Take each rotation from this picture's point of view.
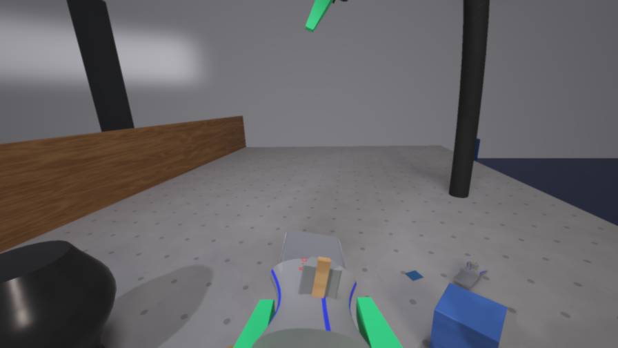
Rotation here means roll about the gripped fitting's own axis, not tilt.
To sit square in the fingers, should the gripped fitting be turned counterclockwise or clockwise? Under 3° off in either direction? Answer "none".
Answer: counterclockwise
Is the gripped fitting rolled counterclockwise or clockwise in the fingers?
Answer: clockwise
